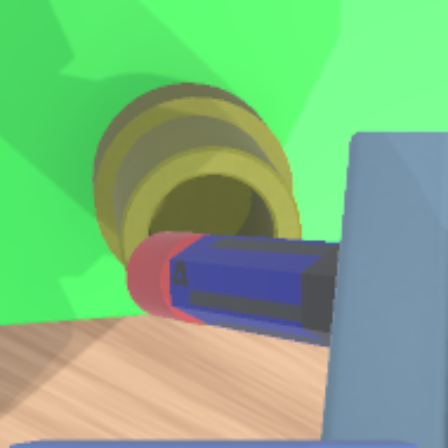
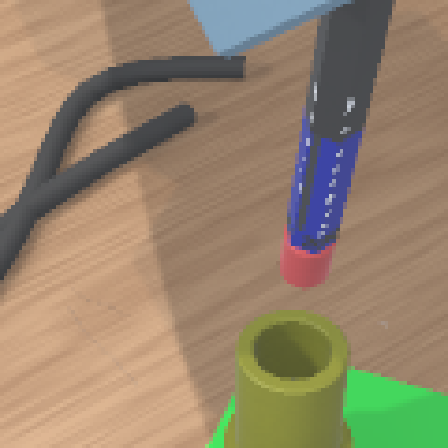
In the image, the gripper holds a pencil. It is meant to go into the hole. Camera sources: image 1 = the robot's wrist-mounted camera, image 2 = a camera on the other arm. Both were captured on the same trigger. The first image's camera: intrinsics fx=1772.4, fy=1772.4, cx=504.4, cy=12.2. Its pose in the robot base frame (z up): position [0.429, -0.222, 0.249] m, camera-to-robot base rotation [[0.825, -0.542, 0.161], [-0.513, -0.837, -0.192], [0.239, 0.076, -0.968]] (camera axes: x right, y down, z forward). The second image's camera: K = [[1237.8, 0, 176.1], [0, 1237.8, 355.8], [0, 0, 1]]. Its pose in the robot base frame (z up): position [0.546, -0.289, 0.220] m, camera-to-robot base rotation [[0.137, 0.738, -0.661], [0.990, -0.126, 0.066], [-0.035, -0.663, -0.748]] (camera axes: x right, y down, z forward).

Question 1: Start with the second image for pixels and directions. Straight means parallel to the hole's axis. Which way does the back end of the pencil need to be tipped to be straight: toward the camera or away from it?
The back end needs to be tipped away from the camera.

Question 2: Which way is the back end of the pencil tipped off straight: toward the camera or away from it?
The back end is tipped toward the camera.

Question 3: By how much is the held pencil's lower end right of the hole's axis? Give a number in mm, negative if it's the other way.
+1

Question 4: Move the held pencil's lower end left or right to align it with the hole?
left

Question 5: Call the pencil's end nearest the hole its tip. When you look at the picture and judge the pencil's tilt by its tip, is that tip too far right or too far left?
The tip is too far left.

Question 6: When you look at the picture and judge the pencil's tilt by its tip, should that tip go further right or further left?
The tip should go further right.

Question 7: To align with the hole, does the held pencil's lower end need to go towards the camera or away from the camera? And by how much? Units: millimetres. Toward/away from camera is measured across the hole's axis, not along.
towards, 5 mm

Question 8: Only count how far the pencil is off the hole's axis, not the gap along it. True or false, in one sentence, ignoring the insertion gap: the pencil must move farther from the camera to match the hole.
False, it must not move farther from the camera.
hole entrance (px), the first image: (211, 236)
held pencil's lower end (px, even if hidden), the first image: (163, 274)
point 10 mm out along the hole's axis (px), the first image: (220, 258)
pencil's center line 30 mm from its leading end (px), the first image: (293, 290)
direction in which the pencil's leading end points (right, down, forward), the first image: [-0.49, 0.09, 0.87]
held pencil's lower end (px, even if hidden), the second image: (303, 268)
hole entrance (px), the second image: (292, 348)
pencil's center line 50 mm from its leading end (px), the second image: (345, 61)
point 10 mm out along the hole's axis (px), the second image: (295, 303)
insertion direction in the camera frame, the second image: [0.03, 0.66, 0.75]
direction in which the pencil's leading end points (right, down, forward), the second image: [0.00, 0.40, 0.92]
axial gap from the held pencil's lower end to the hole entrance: 12 mm
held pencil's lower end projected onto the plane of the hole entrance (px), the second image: (300, 324)
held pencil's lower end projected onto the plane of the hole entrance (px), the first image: (157, 246)
